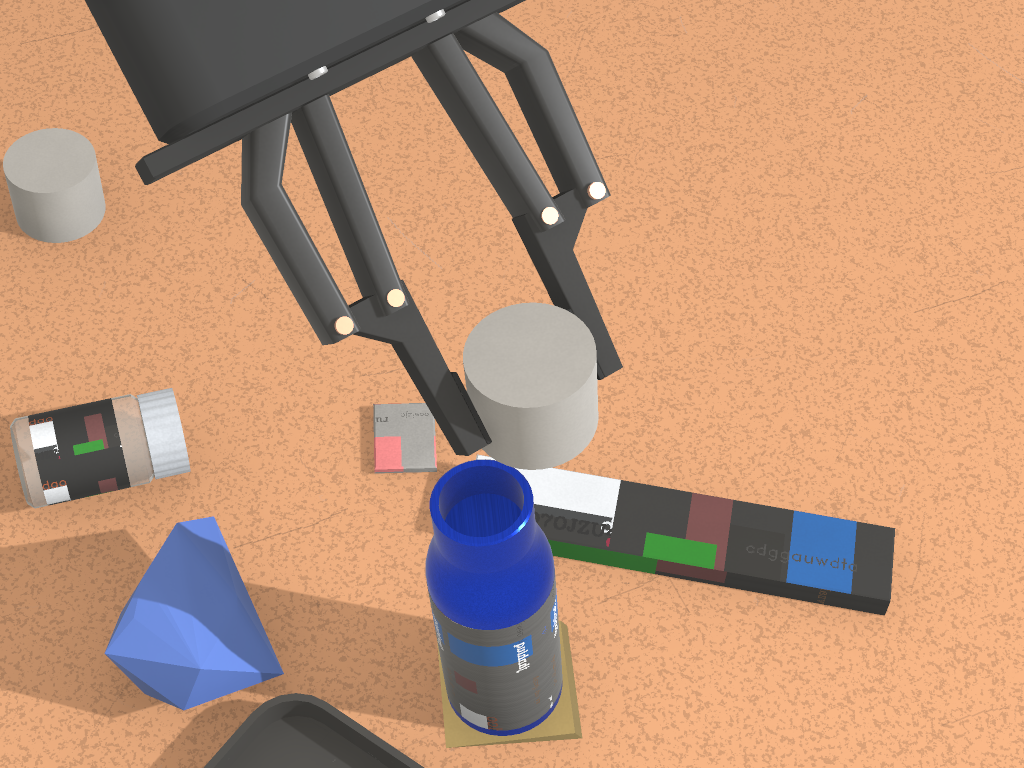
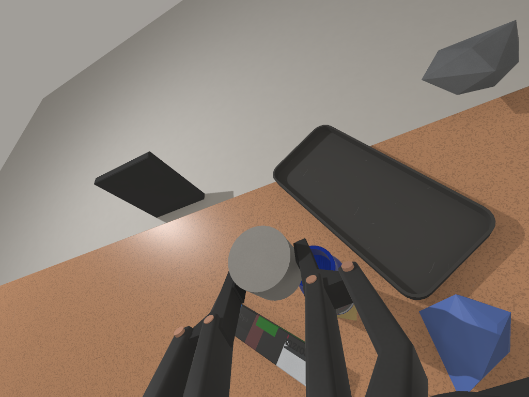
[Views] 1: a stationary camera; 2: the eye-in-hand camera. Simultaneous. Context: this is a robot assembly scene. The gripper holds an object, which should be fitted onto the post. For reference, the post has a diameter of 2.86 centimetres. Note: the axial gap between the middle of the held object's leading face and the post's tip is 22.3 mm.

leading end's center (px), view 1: (534, 417)
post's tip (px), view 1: (481, 500)
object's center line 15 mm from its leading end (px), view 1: (531, 383)
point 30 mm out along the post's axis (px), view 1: (473, 437)
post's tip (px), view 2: (312, 266)
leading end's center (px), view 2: (275, 270)
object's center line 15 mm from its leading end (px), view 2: (266, 263)
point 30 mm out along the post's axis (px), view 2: (301, 252)
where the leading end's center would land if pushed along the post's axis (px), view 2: (286, 278)
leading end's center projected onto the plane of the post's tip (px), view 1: (538, 465)
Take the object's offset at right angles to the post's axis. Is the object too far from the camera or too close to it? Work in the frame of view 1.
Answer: Too far from the camera, by 10 mm.
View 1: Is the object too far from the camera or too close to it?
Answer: Too far from the camera, by 10 mm.
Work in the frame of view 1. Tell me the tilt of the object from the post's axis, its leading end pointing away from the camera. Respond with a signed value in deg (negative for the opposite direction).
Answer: 0
